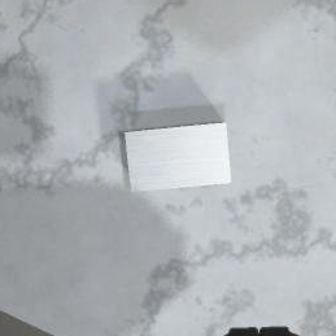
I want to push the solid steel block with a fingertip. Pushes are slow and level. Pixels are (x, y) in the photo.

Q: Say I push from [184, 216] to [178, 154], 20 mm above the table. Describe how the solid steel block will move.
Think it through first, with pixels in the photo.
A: In the photo, it goes mostly up.
The center of mass is at [179, 155].
The push's line passes through the center of mass.
Pushing up, through the center of mass, slides it with almost no turn.
Answer: It slides along with almost no turn.
